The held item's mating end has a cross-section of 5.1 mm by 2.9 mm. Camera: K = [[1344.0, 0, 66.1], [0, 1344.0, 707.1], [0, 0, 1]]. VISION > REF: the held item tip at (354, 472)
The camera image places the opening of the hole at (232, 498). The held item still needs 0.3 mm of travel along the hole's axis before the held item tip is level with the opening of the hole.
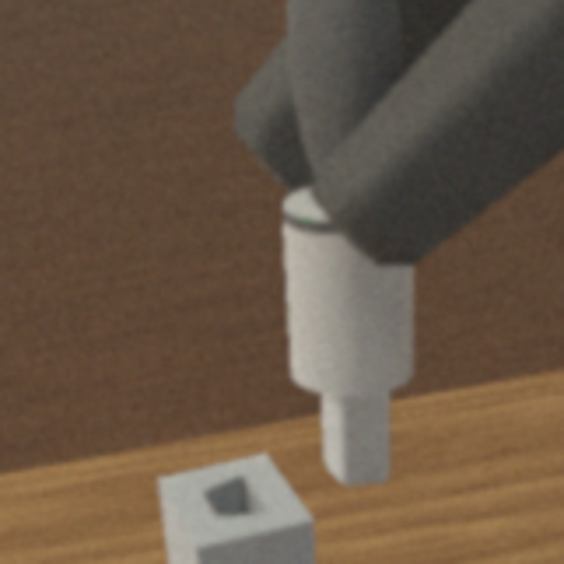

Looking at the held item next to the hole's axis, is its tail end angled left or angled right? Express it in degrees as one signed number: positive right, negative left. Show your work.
Leading end at (354, 472)
20 mm back along its center line: (345, 133)
If it were straight, that would be at (343, 139)
The difference has a component of 3.1 px right
At about 19.09 px/mm, that's 3.1 / 19.09 = 0.2 mm
Its tail end leans asin(0.2 / 20) = 1° that way, so its leading end points left
Answer: 1
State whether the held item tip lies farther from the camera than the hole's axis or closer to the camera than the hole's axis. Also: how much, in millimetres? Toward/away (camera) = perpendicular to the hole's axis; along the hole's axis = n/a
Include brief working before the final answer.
Leading end at (354, 472), hole at (232, 498)
Gap along the axis ≈ 0.3 mm
Pushed straight in, it lands at (355, 476)
Its miss has a component of 11.2 px farther from the camera
Scale that way ≈ 7.75 px/mm
Offset = 11.2 / 7.75 = 1.4 mm
Answer: farther, 1.4 mm
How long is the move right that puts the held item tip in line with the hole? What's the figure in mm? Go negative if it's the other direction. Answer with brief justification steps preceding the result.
Leading end at (354, 472), hole at (232, 498)
Gap along the axis ≈ 0.3 mm
Pushed straight in, it lands at (355, 476)
Its miss has a component of 123.8 px right
Scale that way ≈ 16.23 px/mm
Offset = 123.8 / 16.23 = 7.6 mm
Answer: -7.6
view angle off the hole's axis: 61 degrees
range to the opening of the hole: 8.6 cm
